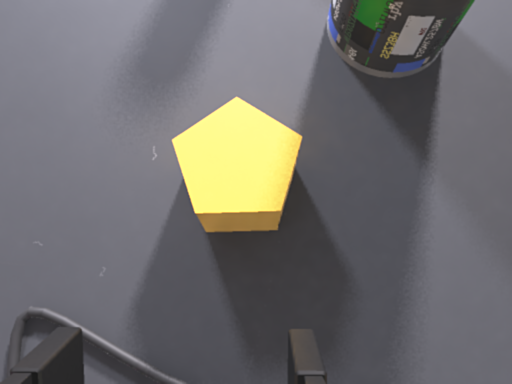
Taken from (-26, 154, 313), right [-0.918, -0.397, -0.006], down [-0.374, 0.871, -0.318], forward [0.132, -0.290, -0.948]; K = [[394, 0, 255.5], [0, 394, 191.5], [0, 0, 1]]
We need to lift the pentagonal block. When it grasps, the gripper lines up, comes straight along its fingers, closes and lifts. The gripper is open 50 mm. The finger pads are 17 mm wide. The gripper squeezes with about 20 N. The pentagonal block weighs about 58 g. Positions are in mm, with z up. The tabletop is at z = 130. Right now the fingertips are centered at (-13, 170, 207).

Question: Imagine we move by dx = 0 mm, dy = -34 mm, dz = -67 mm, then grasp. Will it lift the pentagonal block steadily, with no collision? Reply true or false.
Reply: false
